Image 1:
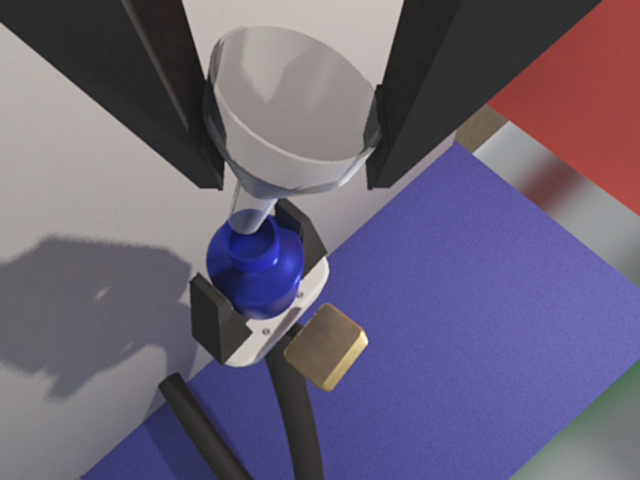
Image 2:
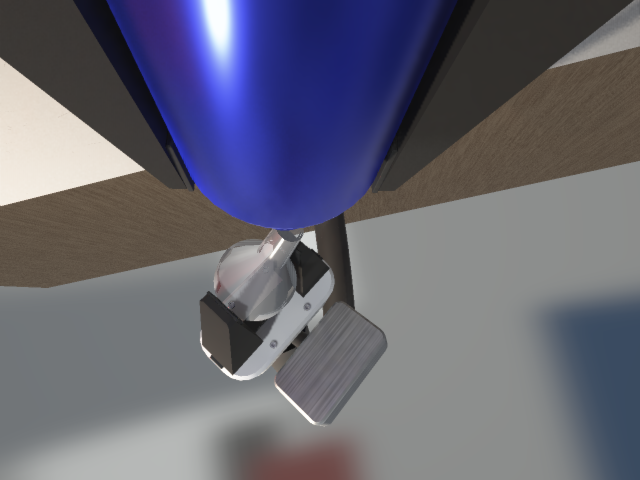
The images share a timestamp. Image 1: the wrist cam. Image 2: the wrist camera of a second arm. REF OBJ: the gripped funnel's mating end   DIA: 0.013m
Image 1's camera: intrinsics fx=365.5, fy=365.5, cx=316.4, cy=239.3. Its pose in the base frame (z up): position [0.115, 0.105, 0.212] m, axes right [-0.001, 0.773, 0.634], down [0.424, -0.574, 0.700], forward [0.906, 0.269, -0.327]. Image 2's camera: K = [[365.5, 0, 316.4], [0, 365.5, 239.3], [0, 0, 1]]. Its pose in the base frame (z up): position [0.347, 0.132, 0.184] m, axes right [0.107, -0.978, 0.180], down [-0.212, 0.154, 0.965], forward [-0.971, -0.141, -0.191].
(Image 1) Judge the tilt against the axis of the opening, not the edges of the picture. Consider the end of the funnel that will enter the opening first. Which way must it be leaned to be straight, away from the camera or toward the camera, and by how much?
Away from the camera, 3°
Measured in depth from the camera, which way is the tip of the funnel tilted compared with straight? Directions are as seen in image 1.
Toward the camera
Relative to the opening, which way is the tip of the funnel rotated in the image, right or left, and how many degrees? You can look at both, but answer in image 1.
Left, 19 degrees
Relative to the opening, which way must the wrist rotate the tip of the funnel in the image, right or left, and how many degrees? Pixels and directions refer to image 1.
Right, 19 degrees
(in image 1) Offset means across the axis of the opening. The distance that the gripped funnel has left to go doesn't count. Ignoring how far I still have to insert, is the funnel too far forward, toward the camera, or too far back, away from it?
It's too far forward.
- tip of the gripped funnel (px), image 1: (243,219)
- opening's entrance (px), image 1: (249,234)
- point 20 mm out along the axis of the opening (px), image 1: (244,214)
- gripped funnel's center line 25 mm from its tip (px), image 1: (264,175)
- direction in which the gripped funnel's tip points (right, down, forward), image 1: [-0.38, 0.43, 0.82]
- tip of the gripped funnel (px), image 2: (290,228)
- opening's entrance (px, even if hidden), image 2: (285,197)
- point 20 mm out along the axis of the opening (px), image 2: (285,222)
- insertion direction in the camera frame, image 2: [0.08, -0.34, -0.94]
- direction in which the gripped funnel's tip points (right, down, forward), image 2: [0.38, -0.45, -0.81]
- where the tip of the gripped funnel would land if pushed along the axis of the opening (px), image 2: (291,202)
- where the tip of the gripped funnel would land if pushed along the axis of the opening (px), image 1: (249,241)
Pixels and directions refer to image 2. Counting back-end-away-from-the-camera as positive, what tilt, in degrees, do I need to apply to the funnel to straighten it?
8 degrees
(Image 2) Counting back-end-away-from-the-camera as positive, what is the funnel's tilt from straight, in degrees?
-8 degrees
